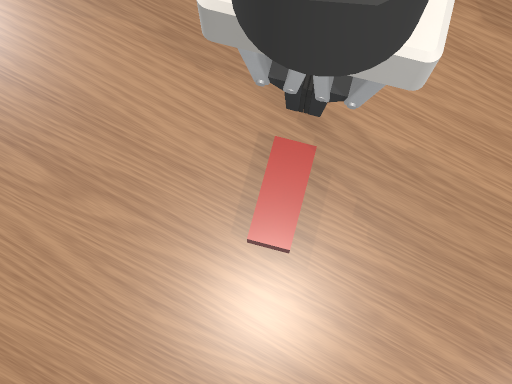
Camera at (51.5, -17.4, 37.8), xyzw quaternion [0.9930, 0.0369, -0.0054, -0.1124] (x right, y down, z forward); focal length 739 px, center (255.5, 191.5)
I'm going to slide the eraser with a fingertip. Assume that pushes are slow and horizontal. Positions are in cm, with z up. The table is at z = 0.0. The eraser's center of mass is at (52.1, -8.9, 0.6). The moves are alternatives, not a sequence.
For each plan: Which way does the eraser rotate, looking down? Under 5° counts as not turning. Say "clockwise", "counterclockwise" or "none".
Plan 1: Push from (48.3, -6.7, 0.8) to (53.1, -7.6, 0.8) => clockwise
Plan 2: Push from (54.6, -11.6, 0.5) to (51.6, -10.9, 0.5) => clockwise
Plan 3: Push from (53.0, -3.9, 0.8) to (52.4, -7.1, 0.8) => none
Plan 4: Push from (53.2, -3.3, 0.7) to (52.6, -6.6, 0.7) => none
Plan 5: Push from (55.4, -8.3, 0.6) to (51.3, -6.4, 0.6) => counterclockwise
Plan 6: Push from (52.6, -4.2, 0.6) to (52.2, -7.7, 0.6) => none
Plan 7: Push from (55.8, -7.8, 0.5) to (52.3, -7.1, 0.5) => counterclockwise
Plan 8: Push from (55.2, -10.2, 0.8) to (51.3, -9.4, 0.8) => clockwise
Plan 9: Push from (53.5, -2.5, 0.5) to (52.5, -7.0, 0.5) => none
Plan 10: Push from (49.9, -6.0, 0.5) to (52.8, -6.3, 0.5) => clockwise
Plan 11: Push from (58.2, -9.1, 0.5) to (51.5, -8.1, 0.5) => counterclockwise
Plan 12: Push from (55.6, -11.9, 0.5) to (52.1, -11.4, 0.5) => clockwise
